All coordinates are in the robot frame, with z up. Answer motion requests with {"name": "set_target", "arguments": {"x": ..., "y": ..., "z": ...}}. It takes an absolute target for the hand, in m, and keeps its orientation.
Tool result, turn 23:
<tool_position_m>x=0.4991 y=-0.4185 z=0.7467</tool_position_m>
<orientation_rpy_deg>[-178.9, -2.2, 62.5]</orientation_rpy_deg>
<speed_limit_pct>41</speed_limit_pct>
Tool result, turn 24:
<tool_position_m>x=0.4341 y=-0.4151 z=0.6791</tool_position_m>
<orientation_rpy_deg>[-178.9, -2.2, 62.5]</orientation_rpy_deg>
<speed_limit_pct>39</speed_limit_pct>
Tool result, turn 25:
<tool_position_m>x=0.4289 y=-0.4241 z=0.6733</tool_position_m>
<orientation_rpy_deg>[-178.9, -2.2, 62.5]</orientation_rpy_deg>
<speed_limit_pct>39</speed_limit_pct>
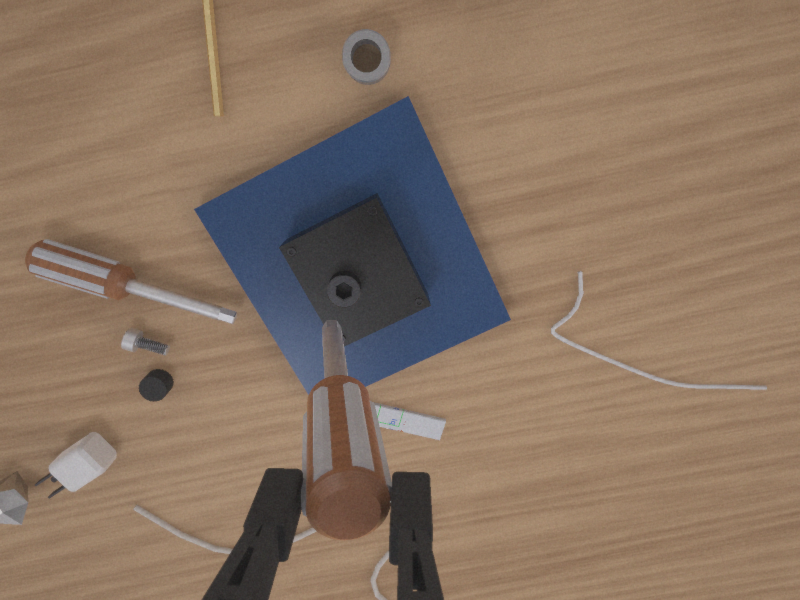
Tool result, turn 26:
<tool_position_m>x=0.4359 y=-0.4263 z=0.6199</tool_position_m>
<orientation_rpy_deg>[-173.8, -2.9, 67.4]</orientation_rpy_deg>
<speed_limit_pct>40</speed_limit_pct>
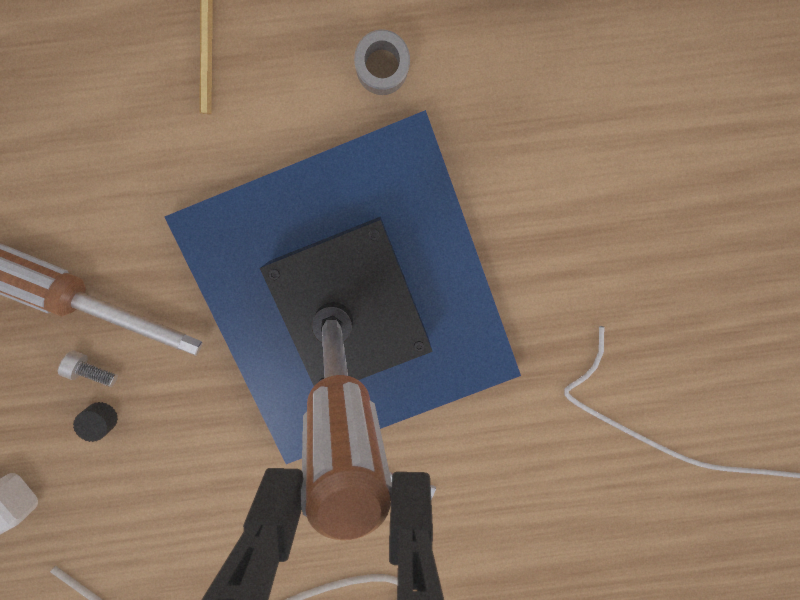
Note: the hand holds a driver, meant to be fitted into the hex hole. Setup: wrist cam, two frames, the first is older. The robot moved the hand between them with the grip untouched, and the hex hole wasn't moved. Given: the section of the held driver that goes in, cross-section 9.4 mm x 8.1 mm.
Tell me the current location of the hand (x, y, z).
x=0.4359 y=-0.4263 z=0.6199
